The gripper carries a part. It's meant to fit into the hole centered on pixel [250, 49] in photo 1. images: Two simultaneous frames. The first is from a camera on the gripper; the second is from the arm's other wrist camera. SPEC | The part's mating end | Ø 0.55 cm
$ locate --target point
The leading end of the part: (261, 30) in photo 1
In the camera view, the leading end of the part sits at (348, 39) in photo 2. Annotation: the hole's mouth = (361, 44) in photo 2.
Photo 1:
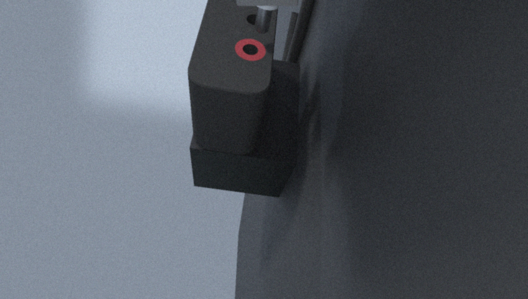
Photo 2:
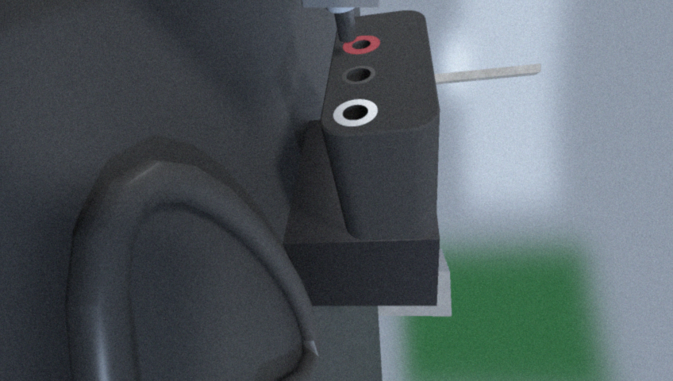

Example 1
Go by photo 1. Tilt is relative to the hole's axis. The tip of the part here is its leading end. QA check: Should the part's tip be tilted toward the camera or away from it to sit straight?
The tip should be tilted 6.1° away from the camera.
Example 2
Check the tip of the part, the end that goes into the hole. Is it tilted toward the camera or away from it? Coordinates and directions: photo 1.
Toward the camera
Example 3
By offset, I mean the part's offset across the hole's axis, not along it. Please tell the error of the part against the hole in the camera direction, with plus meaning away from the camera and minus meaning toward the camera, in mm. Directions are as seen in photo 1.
+6 mm
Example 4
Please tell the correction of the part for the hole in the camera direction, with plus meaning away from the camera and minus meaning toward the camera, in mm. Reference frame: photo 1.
-6 mm
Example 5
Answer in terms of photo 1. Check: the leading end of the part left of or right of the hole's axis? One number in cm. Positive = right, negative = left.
0.3
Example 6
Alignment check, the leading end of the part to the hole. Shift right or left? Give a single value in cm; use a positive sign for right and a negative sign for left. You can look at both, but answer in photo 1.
-0.3
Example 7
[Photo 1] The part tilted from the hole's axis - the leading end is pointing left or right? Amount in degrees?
Left, 0.2°
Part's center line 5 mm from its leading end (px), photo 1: (263, 18)
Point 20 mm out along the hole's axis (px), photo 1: (257, 2)
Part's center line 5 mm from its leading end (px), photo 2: (345, 24)
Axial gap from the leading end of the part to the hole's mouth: 0.5 cm
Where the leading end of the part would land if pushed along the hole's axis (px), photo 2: (350, 54)
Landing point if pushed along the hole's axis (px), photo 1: (259, 40)
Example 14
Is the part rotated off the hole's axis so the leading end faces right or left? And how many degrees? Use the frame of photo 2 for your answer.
Right, 1.0°
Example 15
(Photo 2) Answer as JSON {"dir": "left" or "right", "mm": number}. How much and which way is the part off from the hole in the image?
{"dir": "left", "mm": 4}
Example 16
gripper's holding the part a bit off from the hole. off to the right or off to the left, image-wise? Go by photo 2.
to the left
